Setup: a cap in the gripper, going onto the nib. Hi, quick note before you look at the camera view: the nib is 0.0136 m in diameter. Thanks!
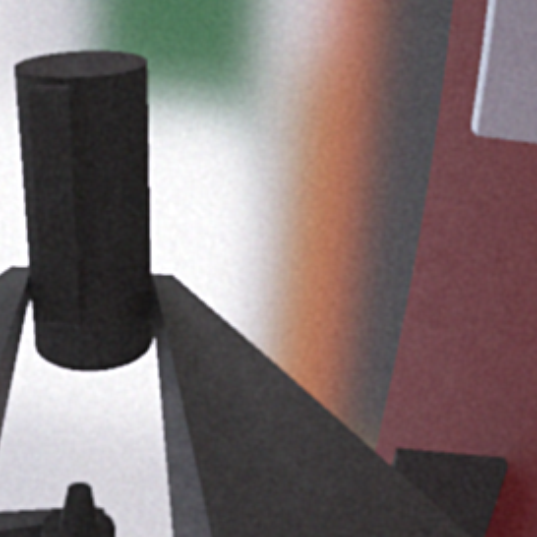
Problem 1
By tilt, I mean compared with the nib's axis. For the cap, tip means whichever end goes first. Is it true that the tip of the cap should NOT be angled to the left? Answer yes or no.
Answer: no
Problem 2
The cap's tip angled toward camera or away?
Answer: away
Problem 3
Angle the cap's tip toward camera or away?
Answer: toward
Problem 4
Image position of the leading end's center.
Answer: (93, 343)
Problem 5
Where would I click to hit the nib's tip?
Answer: (79, 488)
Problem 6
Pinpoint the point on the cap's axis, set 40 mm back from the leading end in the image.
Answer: (81, 78)
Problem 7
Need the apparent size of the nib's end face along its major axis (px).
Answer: 25 px
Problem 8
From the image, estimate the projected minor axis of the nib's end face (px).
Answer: 13 px
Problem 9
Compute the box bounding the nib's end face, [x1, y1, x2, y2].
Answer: [67, 481, 92, 495]
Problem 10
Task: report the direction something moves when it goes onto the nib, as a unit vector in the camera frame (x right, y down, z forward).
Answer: [-0.01, 0.95, 0.31]
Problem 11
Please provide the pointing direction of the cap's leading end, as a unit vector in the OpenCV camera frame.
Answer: [0.05, 0.92, 0.38]
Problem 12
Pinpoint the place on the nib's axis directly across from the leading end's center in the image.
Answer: (82, 340)
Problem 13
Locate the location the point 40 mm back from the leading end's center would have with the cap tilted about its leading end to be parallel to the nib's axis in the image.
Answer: (98, 74)
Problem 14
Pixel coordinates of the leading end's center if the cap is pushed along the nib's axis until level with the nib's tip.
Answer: (90, 491)
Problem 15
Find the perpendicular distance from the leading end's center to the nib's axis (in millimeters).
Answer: 1.9 mm
